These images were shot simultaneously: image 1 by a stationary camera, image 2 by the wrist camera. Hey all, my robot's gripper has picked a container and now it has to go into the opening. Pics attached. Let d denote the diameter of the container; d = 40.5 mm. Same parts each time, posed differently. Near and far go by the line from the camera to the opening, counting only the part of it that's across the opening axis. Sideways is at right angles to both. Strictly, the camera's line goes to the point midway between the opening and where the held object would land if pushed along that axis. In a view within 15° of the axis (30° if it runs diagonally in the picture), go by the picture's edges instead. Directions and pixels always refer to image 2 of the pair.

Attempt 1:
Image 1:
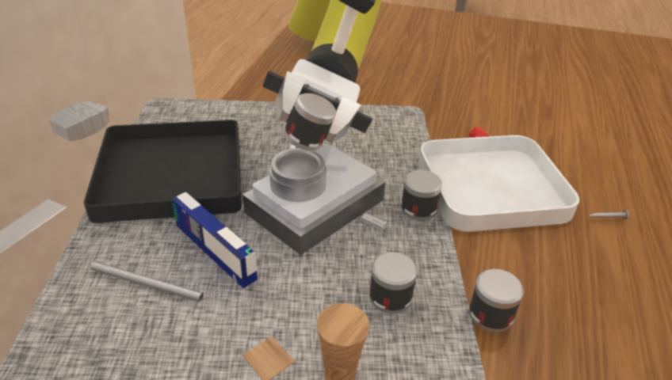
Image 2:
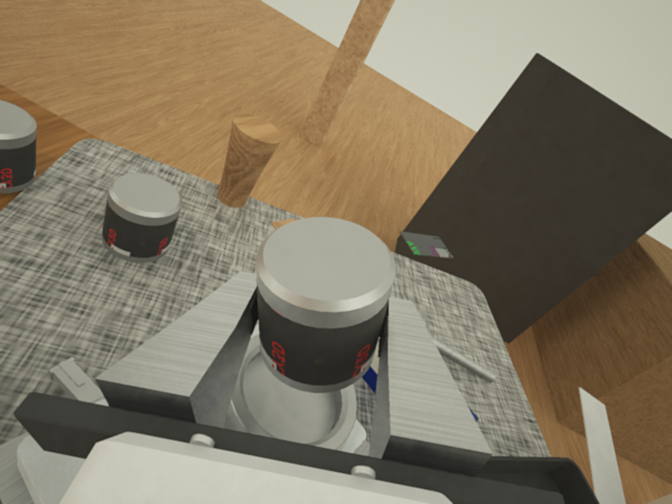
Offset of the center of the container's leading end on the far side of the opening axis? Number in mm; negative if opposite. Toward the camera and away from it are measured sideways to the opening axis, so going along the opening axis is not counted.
-2
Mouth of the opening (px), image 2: (296, 386)
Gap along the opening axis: 29 mm

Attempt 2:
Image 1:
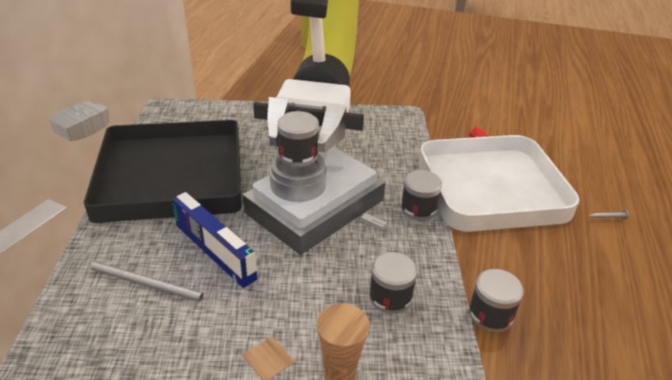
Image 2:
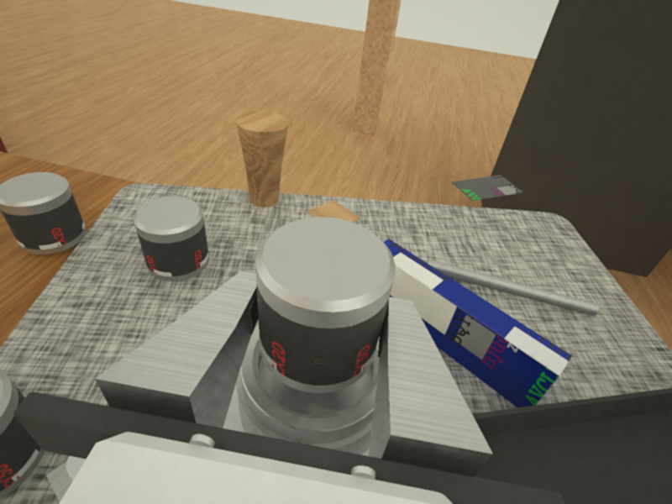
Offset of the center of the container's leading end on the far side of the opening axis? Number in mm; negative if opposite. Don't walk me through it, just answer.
0
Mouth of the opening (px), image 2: (317, 357)
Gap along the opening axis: 8 mm

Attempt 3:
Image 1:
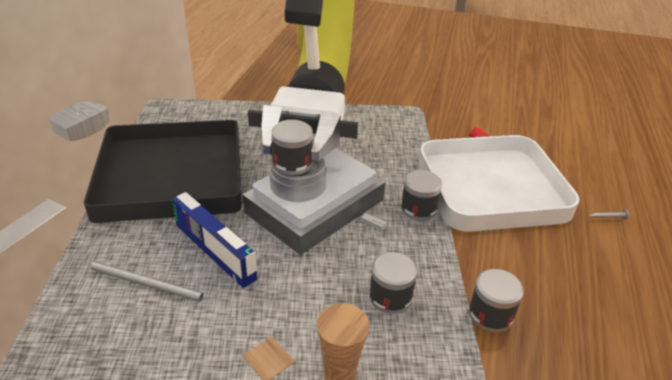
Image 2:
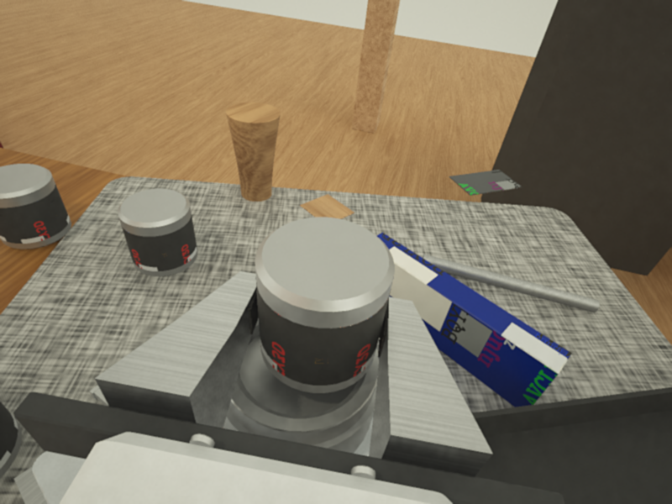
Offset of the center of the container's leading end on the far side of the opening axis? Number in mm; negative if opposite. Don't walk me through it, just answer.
4
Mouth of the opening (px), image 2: (301, 353)
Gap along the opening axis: 0 mm
